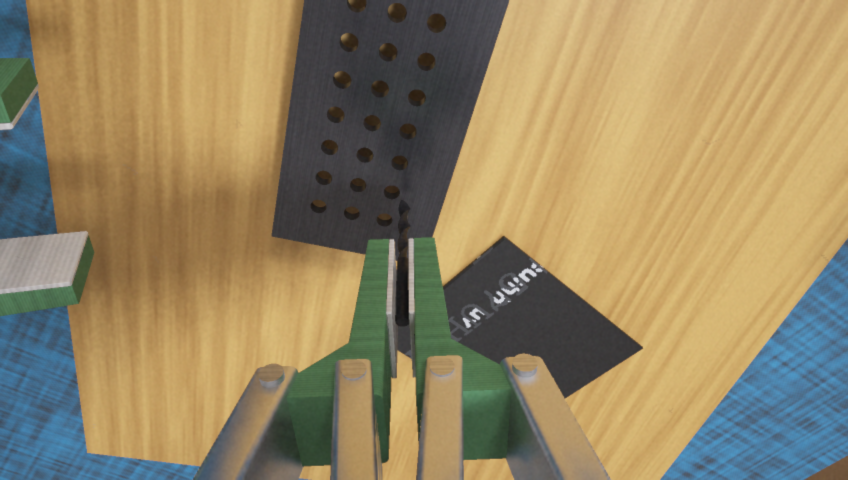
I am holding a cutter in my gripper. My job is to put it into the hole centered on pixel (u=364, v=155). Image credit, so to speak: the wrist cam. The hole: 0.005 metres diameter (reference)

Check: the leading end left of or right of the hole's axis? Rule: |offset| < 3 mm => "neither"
right

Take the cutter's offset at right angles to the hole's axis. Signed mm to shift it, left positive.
12.7 mm

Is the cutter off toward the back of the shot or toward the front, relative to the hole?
Toward the back

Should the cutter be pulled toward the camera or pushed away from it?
pulled

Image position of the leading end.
(404,204)

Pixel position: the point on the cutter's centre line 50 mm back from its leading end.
(402,318)

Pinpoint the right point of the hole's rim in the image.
(373,155)

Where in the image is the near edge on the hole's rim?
(365,147)

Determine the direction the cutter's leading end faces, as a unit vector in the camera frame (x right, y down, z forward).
[-0.02, -0.58, 0.81]

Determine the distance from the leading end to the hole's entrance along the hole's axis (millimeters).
4.6 mm

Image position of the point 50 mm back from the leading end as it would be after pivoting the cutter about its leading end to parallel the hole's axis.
(402,318)

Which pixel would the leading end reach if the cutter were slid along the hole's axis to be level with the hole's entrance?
(404,196)
